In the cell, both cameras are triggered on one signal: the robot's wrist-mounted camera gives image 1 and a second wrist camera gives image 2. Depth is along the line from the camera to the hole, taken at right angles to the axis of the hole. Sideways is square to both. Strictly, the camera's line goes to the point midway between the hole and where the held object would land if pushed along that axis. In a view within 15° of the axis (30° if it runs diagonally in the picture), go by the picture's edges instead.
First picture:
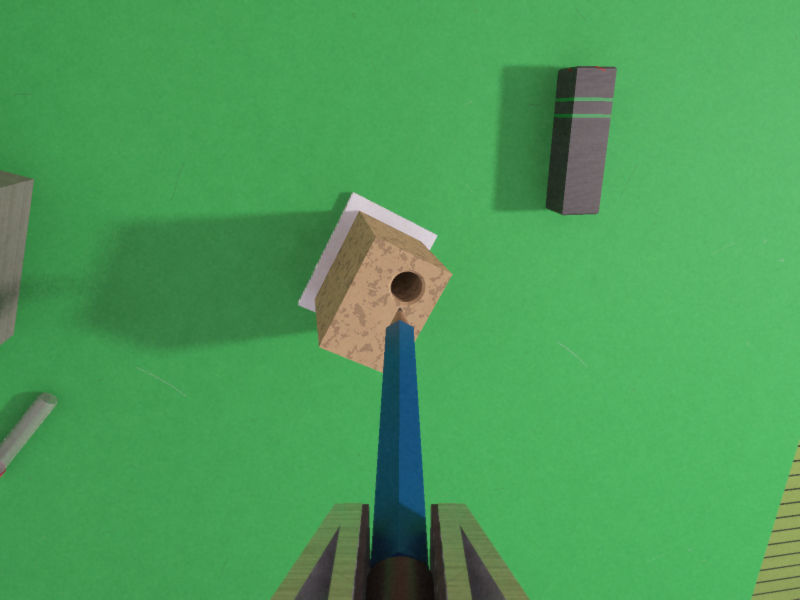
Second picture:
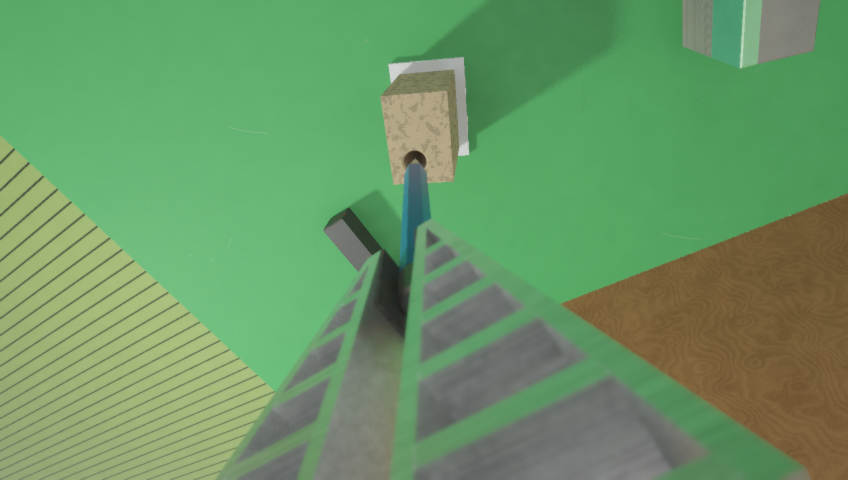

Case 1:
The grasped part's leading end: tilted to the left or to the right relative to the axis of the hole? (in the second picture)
Left
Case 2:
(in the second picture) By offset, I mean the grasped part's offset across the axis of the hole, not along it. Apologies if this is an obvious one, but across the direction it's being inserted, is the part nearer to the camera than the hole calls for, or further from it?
nearer
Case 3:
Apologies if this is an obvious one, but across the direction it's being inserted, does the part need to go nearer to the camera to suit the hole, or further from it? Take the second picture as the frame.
further
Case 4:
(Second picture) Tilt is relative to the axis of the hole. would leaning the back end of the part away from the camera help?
yes
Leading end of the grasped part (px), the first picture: [400, 308]
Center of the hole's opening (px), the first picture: [407, 287]
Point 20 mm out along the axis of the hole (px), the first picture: [417, 304]
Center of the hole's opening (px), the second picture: [415, 162]
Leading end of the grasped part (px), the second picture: [415, 159]
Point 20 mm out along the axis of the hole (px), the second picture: [409, 176]
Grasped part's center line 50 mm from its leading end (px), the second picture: [415, 191]
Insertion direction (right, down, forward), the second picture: [0.12, -0.51, 0.85]
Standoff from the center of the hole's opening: 12.0 mm
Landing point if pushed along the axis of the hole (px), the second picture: [418, 151]
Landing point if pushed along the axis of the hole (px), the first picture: [394, 298]
